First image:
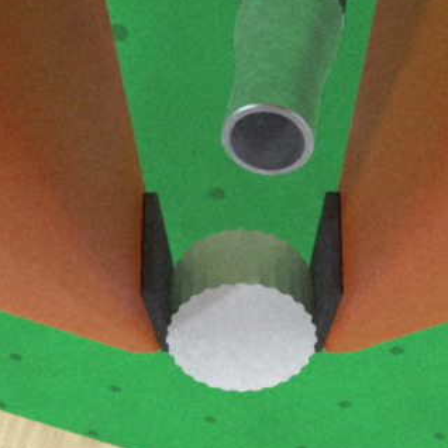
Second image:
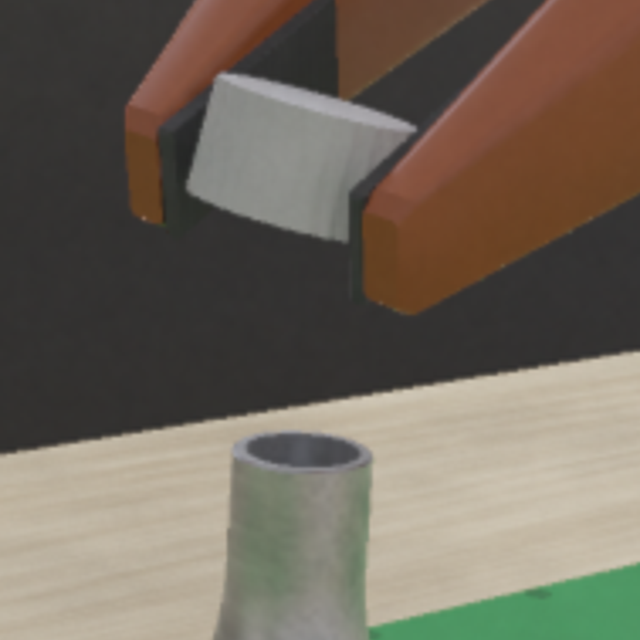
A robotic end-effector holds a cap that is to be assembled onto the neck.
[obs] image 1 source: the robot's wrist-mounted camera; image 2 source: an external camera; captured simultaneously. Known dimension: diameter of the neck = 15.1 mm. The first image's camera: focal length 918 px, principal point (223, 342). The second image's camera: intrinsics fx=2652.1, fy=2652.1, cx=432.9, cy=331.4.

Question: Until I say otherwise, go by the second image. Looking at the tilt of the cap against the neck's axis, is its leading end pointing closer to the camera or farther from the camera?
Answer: Closer
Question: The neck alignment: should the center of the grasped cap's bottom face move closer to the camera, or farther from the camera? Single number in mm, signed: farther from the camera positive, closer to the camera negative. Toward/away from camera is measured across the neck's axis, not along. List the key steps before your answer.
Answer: The second image: leading end at (287, 214), neck at (302, 450)
The first image: leading end at (241, 285), neck at (267, 141)
Let g be the gap along the axis, d the offset away from the second image's camera, and s the offset to the right in the second image
s ≈ -3.0 mm
In the second image it looks 23.9 mm out along the axis: 0.96 g + 0.29 d = 23.9
In the first image it looks 21.4 mm out along the axis: 0.67 g - 0.59 d - 0.45 s = 21.4
Solving: g = 26.2 mm, d = -4.3 mm
So: 4.3
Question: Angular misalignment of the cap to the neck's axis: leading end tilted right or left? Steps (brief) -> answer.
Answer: Leading end at (287, 214)
10 mm back along its center line: (313, 120)
If it were straight, that would be at (292, 118)
The difference has a component of 20.6 px right
At about 9.89 px/mm, that's 20.6 / 9.89 = 2.1 mm
Its rear end leans asin(2.1 / 10) = 12° that way, so its leading end points left
So: Left
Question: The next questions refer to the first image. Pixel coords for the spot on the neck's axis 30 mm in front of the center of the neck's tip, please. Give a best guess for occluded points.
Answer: (240, 282)
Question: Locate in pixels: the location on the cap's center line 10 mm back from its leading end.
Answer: (241, 331)
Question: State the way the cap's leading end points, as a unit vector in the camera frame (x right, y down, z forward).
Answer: [0.01, -0.69, 0.72]
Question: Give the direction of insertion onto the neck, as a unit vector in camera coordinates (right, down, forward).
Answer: [0.15, -0.80, 0.58]
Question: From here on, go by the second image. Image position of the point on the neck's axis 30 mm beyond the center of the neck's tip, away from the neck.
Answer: (318, 172)
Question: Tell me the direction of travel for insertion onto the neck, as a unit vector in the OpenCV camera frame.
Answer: [-0.07, 0.97, 0.24]
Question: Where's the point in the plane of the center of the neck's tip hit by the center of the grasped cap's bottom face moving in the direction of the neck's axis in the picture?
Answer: (273, 460)
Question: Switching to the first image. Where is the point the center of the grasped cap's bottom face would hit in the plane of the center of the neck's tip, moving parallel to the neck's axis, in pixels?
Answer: (263, 165)
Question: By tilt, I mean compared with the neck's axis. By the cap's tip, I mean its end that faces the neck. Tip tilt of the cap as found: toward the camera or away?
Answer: As found, the tip is tilted 11° away from the camera.
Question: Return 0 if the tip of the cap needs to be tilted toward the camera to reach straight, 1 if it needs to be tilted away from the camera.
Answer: 0
